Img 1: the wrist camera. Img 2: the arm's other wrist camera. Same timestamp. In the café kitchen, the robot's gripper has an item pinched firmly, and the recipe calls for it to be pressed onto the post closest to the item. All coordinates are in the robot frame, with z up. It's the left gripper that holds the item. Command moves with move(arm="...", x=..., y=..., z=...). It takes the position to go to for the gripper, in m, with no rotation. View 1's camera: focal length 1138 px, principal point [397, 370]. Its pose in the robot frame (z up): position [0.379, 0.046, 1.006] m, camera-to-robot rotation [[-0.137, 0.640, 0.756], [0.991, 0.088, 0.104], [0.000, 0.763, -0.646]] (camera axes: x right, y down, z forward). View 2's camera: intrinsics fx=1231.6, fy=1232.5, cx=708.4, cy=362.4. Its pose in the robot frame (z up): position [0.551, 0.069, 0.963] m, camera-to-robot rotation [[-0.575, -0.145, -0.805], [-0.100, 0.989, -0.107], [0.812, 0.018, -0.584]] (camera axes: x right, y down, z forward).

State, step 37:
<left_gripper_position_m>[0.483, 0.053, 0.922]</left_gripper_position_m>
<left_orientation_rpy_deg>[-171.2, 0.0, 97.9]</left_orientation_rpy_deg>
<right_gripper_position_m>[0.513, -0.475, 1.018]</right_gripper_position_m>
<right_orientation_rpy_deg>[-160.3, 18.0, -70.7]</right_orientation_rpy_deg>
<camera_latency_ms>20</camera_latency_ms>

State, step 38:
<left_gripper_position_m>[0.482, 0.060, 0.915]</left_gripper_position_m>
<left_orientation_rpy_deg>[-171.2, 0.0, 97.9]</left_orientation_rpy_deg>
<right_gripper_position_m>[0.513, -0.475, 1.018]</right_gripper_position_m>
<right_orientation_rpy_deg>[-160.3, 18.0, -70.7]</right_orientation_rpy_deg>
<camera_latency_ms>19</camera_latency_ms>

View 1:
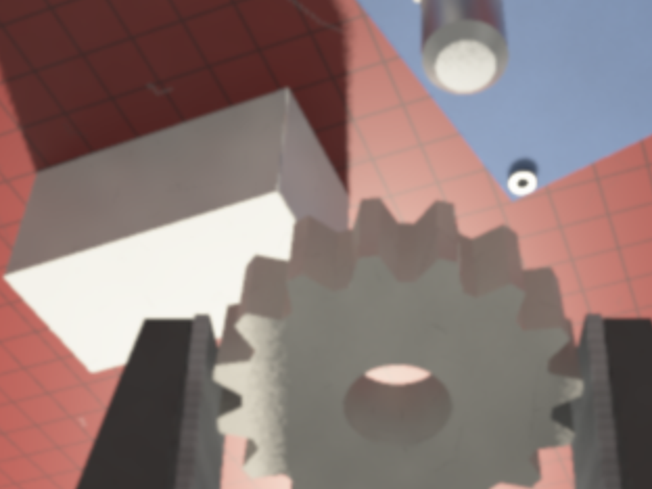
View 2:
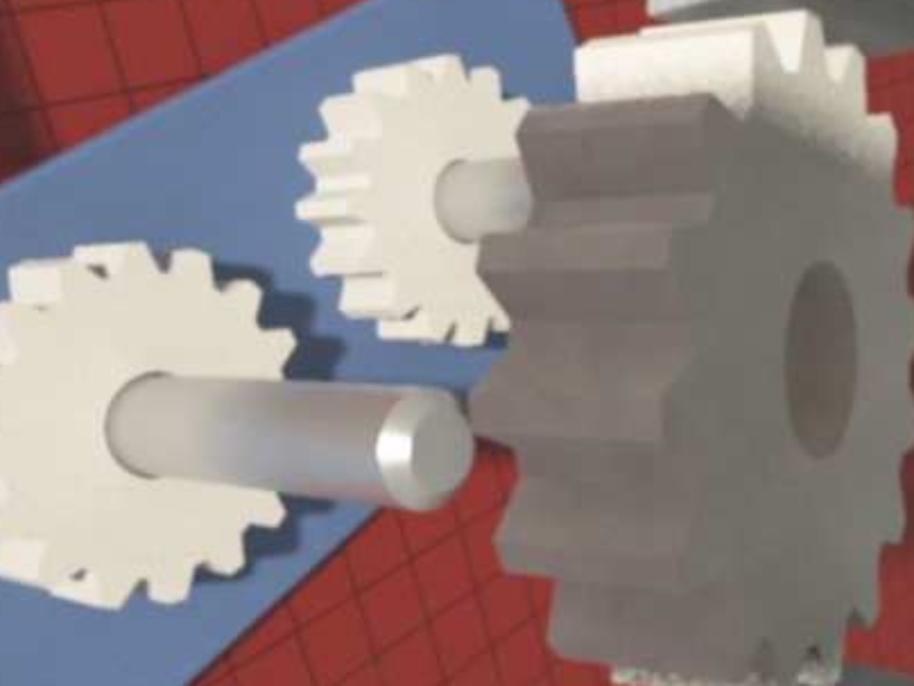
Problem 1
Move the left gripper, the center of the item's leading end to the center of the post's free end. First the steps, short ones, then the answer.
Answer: Now at [0.482, 0.060, 0.915]
Move by [-0.016, 0.007, -0.038]
x: 0.482 - 0.016 = 0.466
y: 0.060 + 0.007 = 0.067
z: 0.915 - 0.038 = 0.877
Final answer: move(arm="left", x=0.466, y=0.067, z=0.877)
